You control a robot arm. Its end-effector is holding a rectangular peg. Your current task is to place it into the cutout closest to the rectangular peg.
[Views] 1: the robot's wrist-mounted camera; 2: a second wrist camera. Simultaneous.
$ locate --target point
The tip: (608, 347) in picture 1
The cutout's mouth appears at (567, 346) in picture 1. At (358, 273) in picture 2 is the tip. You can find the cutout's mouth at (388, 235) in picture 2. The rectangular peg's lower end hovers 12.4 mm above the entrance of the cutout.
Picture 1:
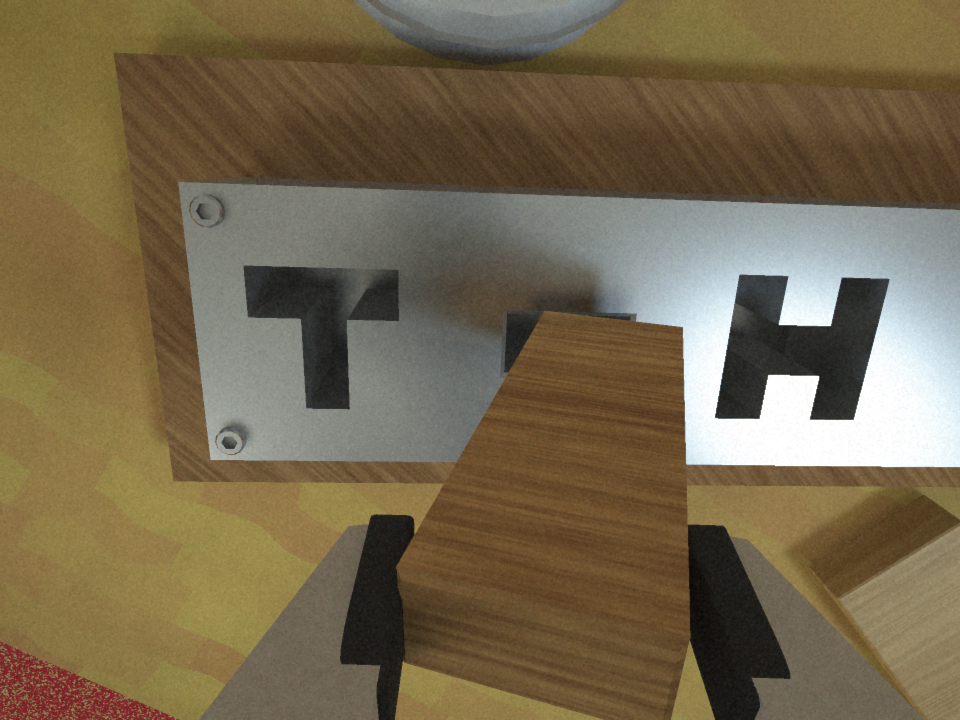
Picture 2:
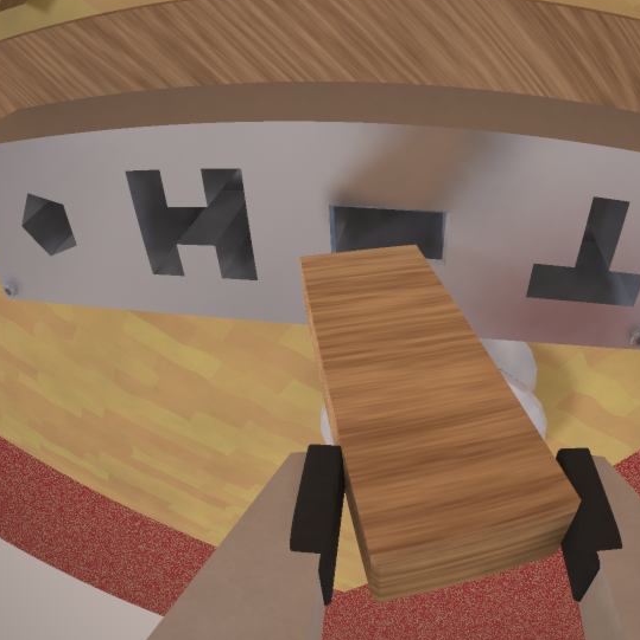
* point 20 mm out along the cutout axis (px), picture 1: (586, 376)
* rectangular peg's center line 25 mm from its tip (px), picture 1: (594, 403)
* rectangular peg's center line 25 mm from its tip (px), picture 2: (382, 332)
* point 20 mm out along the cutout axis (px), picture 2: (380, 281)
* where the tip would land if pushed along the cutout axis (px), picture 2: (365, 245)
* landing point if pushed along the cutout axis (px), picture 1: (594, 331)
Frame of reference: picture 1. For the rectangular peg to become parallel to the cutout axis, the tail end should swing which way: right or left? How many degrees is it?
19° right
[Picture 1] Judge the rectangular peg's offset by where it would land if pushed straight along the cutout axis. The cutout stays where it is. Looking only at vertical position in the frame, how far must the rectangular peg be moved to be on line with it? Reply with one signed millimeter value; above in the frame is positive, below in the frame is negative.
-3 mm
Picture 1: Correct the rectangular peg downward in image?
Yes
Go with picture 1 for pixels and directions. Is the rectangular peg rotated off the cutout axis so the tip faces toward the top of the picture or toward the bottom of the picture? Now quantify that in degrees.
6° up
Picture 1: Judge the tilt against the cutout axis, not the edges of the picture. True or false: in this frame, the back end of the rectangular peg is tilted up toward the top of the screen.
False
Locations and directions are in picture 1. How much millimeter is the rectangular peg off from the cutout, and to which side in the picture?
6 mm to the right
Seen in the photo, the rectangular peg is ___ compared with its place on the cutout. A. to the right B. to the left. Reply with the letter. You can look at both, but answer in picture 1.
A
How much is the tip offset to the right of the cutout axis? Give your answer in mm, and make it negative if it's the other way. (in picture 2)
-5
